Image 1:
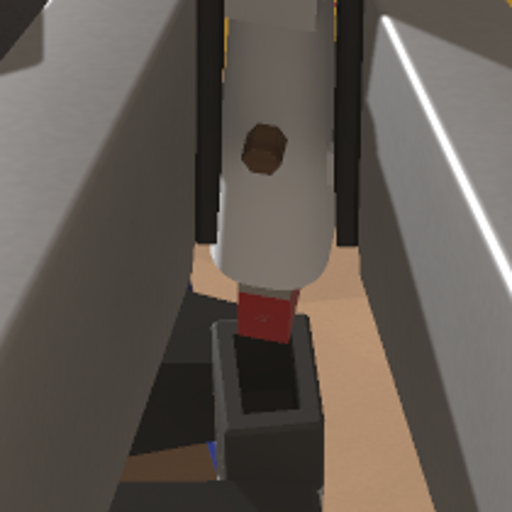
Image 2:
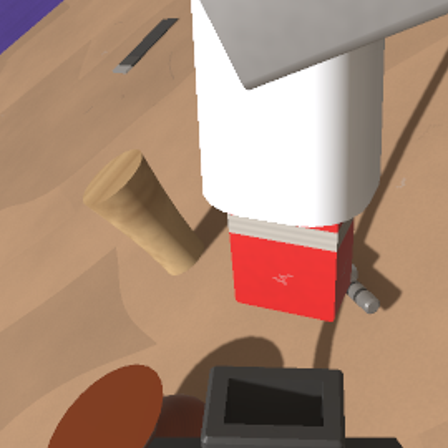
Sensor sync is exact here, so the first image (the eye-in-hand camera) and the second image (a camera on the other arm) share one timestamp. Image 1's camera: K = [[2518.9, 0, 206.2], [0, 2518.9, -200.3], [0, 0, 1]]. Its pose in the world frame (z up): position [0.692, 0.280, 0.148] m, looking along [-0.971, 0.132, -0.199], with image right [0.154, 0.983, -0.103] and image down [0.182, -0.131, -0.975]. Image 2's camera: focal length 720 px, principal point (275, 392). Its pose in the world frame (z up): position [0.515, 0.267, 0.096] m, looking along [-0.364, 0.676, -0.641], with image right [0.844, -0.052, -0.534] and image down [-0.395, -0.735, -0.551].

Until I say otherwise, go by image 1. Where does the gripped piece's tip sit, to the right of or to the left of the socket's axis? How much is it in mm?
right, 0.4 mm
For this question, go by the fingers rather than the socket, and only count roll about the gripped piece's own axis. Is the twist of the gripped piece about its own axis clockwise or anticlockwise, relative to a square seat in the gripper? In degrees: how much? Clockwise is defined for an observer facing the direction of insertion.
clockwise, 10 deg
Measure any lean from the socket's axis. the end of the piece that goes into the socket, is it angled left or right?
left
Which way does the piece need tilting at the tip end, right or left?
Right
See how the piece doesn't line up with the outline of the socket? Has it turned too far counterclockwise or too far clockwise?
clockwise
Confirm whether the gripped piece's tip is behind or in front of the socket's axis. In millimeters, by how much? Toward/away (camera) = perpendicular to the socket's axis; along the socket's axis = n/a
in front, 1.3 mm
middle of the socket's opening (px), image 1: (267, 371)
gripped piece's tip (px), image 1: (271, 305)
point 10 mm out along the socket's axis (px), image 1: (266, 301)
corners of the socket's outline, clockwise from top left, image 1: (232, 334), (290, 328), (302, 408), (242, 414)
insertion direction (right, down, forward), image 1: [0.02, 0.73, 0.69]
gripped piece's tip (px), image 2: (293, 294)
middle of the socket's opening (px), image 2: (274, 401)
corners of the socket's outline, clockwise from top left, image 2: (228, 377), (323, 380), (323, 426), (223, 423)
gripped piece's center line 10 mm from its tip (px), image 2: (291, 166)
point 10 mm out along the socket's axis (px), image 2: (274, 311)
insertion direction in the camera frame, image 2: [0.00, 0.66, 0.75]
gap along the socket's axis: 11.4 mm
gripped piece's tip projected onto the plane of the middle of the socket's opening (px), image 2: (291, 399)
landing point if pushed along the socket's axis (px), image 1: (271, 384)
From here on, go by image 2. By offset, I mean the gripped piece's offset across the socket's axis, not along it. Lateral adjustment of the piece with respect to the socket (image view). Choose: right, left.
Left
